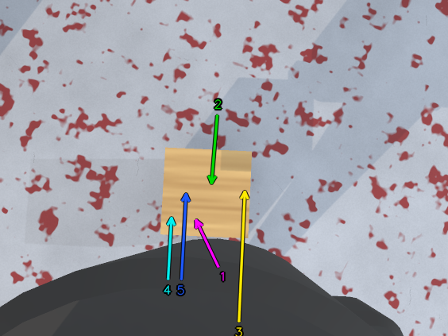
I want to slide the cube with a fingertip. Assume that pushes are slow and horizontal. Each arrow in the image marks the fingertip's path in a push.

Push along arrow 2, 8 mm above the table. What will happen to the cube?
It slides along with almost no turn.
